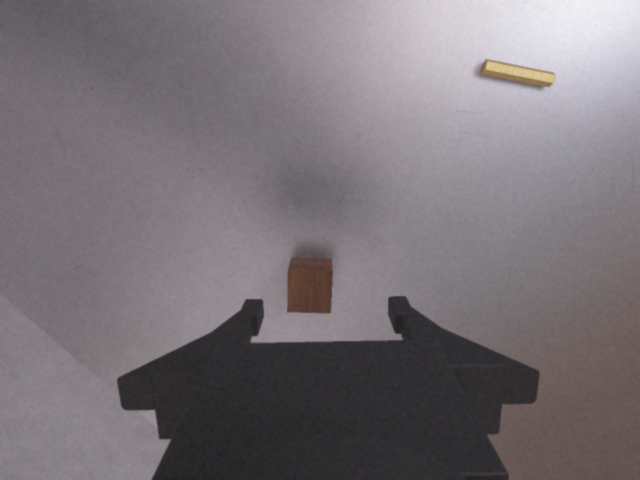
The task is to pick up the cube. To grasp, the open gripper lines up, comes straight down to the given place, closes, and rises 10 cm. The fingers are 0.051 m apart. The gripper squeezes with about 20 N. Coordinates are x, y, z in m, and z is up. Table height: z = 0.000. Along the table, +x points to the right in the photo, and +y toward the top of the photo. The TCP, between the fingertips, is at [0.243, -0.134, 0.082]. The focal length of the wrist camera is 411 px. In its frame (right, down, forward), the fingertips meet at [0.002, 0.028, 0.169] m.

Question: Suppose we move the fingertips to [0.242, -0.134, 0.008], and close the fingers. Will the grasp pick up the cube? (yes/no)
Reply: no

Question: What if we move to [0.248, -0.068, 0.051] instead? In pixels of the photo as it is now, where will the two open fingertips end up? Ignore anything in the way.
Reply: [279, 141] and [394, 138]

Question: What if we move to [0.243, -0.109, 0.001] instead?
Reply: [281, 210] and [368, 209]
